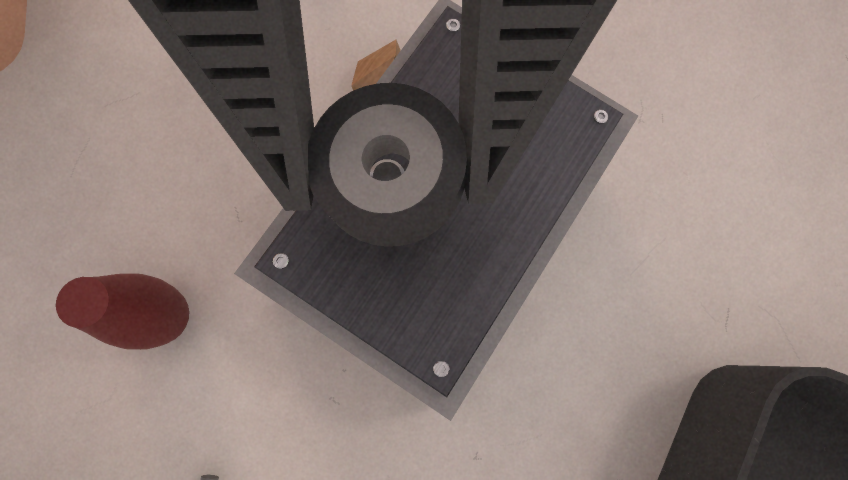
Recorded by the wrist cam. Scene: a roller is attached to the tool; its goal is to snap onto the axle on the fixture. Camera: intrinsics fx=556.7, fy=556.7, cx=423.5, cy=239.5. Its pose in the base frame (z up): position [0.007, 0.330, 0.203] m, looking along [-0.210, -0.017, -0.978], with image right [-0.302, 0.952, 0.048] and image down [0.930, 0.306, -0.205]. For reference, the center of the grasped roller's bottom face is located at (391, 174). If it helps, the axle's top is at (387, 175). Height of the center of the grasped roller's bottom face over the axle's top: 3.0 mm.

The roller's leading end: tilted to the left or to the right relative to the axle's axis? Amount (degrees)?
6° right
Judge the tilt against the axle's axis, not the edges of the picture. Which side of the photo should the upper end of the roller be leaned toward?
The right.
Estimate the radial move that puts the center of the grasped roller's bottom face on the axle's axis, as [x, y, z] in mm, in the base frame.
[-0.6, -1.2, 0.0]
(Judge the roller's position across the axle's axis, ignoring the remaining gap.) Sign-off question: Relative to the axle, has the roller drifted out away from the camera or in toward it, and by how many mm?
In toward the camera, 0.9 mm
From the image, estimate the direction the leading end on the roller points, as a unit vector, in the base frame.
[-0.04, 0.09, -0.99]
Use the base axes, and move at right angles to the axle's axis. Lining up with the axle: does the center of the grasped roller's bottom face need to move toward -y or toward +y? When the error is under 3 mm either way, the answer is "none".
none
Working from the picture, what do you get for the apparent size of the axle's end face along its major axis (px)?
28
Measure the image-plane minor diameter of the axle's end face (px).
27
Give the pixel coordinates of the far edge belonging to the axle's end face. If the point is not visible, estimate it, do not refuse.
(386, 161)
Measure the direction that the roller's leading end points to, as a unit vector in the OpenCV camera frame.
[0.06, 0.19, 0.98]
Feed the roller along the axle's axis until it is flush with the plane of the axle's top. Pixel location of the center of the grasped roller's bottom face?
(391, 179)
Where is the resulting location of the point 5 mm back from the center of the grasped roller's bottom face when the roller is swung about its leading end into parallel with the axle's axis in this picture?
(391, 165)
